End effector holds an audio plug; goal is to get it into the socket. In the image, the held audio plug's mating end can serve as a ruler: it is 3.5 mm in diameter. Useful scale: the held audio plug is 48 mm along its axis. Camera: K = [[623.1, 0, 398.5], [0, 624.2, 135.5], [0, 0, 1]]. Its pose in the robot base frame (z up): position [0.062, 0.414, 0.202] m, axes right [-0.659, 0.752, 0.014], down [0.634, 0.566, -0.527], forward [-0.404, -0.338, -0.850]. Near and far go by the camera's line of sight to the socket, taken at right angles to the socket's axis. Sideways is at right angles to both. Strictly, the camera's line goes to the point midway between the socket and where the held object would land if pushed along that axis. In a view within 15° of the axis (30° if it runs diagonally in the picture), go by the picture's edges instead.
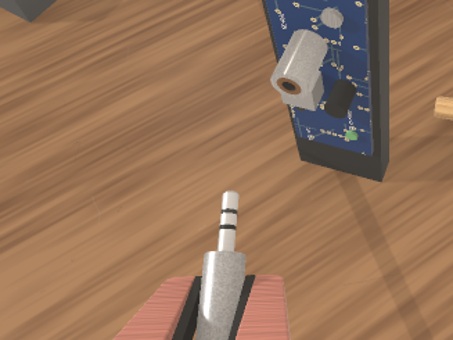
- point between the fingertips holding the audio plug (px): (227,282)
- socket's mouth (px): (288,86)
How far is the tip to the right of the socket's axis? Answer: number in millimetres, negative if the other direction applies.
-1
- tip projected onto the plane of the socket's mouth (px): (287,78)
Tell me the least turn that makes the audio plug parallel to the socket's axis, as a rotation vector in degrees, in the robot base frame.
[4, -8, -18]
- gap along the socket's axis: 33 mm
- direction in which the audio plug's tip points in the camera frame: [-0.02, -0.92, 0.39]
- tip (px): (231,192)
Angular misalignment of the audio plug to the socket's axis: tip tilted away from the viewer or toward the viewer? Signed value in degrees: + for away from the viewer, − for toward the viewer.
-2
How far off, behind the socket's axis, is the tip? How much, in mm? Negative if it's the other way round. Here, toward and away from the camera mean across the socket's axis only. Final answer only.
-3
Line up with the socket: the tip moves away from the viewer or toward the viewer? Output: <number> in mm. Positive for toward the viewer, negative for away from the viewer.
-3
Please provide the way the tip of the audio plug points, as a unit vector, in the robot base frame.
[-0.73, -0.67, 0.15]
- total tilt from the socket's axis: 20°
